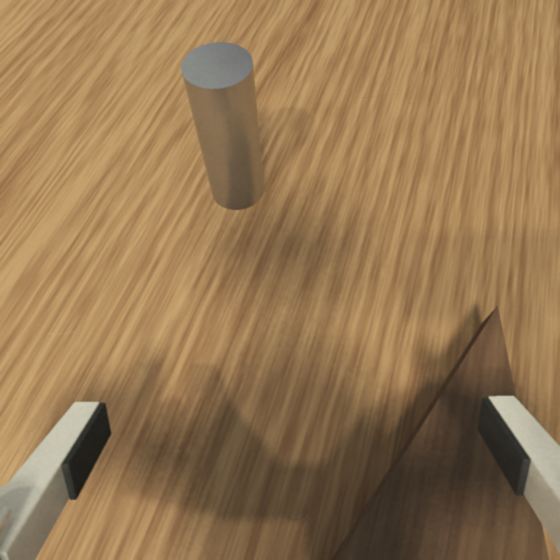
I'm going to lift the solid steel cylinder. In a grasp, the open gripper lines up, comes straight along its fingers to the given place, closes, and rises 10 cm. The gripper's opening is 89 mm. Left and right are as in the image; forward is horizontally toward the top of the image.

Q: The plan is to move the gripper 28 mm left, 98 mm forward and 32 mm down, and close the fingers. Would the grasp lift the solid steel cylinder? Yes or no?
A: No

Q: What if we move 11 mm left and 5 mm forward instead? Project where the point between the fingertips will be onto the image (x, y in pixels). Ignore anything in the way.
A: (246, 396)

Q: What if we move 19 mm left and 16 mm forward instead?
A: (218, 354)

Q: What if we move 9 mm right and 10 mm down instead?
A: (327, 423)

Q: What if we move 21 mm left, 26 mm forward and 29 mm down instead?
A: (226, 352)

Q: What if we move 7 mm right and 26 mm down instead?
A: (317, 435)

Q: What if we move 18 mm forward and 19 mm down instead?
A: (291, 368)

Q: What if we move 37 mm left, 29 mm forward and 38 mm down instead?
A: (184, 354)
